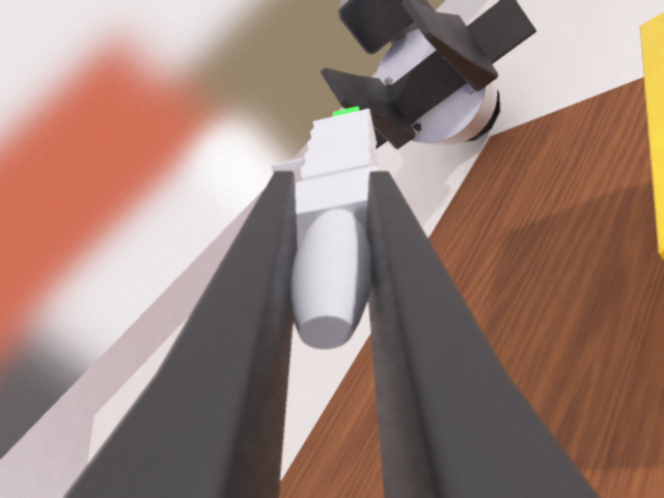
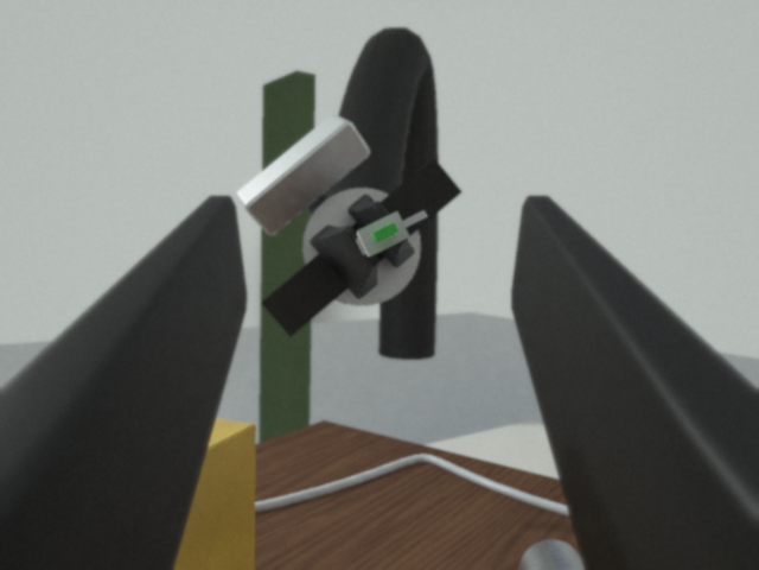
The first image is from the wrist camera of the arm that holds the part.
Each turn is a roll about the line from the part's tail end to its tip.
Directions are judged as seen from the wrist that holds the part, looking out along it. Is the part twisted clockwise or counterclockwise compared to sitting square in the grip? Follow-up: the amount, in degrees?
Counterclockwise, 14°
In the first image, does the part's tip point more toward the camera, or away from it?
Away
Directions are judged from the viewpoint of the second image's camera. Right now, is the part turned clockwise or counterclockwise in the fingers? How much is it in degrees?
Clockwise, 14°
